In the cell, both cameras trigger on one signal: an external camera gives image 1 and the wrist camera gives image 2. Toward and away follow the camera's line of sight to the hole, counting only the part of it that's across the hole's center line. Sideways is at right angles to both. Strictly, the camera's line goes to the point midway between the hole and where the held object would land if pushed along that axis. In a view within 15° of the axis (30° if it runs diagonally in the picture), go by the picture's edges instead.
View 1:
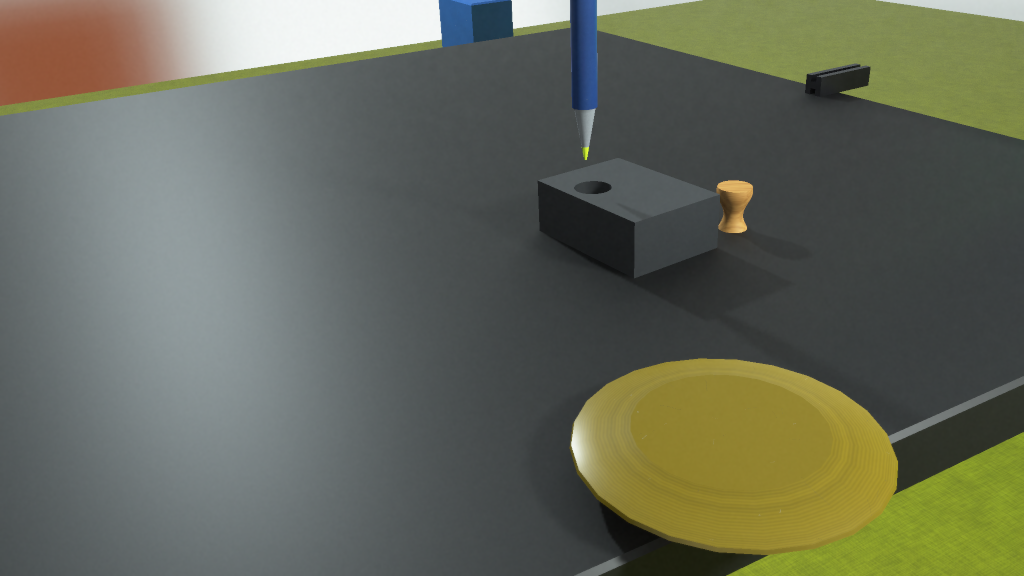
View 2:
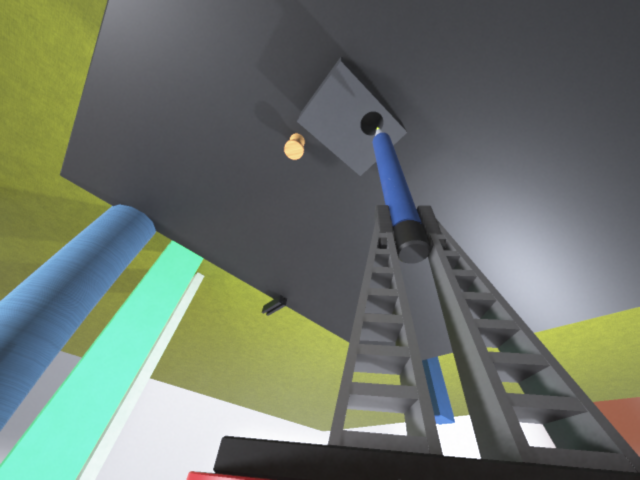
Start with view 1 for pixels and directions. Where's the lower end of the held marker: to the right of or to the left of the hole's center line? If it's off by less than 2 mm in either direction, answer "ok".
left
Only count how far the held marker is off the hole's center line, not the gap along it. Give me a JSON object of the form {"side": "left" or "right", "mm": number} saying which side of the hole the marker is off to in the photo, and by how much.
{"side": "left", "mm": 3.8}
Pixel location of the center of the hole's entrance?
(592, 187)
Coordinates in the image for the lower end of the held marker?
(585, 159)
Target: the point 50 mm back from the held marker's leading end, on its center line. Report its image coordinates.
(584, 65)
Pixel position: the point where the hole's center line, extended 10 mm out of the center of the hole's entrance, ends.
(592, 169)
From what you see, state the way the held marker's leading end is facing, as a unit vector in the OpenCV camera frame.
[0.05, 0.89, 0.44]
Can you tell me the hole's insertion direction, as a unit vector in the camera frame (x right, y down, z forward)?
[0.05, 0.89, 0.44]
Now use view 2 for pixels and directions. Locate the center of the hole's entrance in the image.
(371, 123)
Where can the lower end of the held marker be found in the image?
(377, 128)
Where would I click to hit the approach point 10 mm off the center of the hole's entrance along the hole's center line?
(372, 127)
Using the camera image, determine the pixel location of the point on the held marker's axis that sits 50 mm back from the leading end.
(384, 153)
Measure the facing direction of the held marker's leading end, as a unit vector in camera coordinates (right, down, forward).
[0.07, -0.67, 0.74]
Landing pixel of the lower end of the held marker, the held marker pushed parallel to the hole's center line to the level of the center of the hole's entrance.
(376, 122)
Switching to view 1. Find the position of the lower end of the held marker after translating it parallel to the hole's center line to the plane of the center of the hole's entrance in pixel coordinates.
(585, 188)
